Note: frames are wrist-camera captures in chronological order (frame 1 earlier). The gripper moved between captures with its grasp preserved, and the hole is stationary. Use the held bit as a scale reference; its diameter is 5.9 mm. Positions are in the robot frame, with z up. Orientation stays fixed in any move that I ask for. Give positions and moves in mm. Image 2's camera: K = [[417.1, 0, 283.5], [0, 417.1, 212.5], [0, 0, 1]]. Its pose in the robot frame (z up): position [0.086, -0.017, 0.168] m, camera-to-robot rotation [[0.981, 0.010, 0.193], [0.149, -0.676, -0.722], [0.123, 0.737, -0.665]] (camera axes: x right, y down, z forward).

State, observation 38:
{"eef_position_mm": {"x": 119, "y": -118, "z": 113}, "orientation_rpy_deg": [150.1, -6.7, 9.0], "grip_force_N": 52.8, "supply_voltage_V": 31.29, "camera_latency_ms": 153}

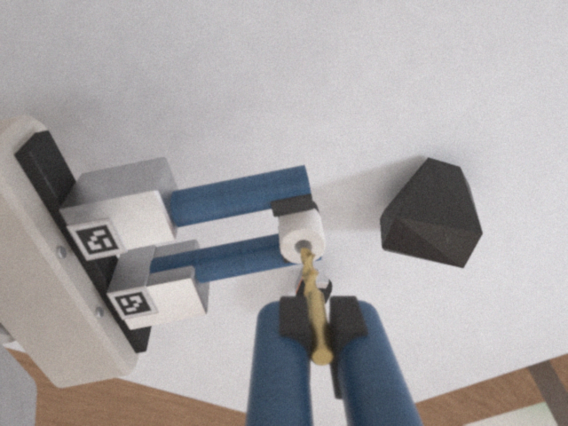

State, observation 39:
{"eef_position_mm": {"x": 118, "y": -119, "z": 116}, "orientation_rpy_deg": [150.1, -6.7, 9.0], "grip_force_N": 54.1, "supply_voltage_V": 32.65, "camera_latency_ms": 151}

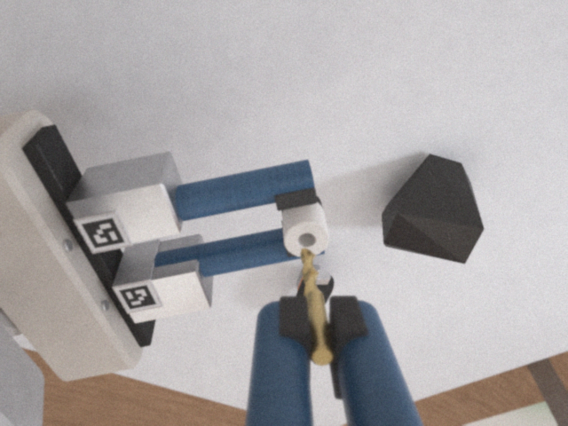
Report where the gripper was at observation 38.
{"x": 119, "y": -118, "z": 113}
